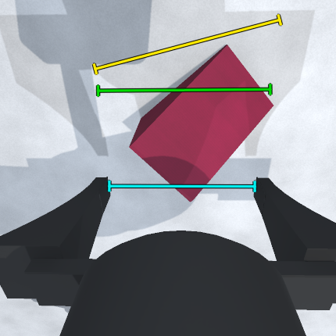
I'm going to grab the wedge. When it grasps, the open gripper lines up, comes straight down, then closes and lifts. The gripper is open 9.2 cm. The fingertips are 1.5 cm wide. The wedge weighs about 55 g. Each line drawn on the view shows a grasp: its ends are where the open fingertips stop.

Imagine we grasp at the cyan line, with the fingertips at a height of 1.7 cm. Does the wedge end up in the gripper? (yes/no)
no
